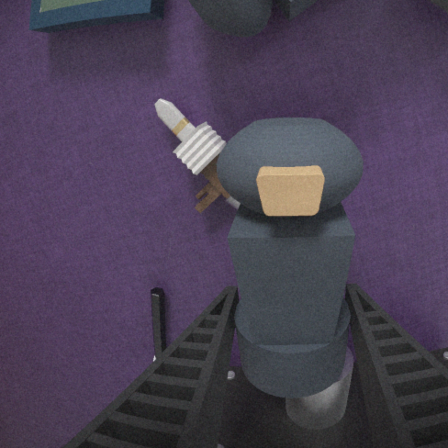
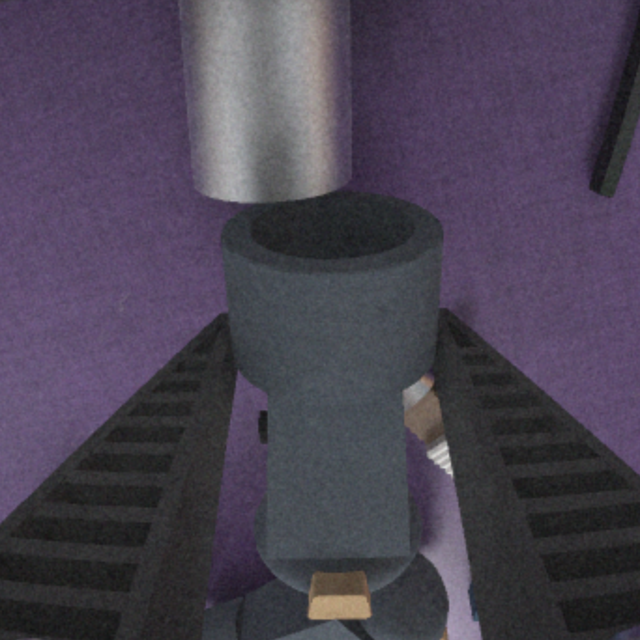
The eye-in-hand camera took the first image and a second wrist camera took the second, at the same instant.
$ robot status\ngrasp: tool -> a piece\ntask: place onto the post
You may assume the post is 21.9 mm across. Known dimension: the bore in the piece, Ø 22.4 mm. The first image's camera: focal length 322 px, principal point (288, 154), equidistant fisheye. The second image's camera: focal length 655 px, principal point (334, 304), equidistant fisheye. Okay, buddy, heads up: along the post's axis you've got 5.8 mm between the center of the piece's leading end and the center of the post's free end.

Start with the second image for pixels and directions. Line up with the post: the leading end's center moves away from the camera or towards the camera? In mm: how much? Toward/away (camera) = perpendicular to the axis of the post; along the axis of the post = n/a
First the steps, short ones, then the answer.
The second image: leading end at (332, 225), post at (272, 176)
The first image: leading end at (293, 358), post at (318, 359)
Let g be the gap along the axis, d the offset away from the second image's camera, and s the offset to the right in the second image
s ≈ 7.8 mm
In the second image it looks 7.0 mm out along the axis: 0.96 g - 0.29 d + 0.01 s = 7.0
In the first image it looks -0.1 mm out along the axis: 0.66 g + 0.75 d - 0.05 s = -0.1
Solving: g = 5.8 mm, d = -4.7 mm
So: away, 4.7 mm
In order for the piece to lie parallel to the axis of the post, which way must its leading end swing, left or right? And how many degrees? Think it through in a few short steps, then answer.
Leading end at (332, 225)
50 mm back along its center line: (337, 493)
If it were straight, that would be at (338, 494)
The difference has a component of 0.9 px left
At about 5.7 px/mm, that's 0.9 / 5.7 = 0.2 mm
Its tail end leans asin(0.2 / 50) = 0° that way
So: 0°
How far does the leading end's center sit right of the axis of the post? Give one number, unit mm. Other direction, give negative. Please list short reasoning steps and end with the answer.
Leading end at (332, 225), post at (272, 176)
Gap along the axis ≈ 5.8 mm
Pushed straight on, it lands at (331, 184)
Its miss has a component of 58.0 px right
Scale that way ≈ 7.43 px/mm
Offset = 58.0 / 7.43 = 7.8 mm
So: 7.8
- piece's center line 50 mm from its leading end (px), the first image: (290, 202)
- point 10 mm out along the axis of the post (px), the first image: (319, 338)
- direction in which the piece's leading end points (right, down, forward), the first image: [0.02, 0.98, 0.21]
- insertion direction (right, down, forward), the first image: [0.02, 0.98, 0.22]
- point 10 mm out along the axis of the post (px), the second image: (276, 242)
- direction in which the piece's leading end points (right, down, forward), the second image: [-0.02, -0.88, -0.48]
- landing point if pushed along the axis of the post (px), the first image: (293, 370)
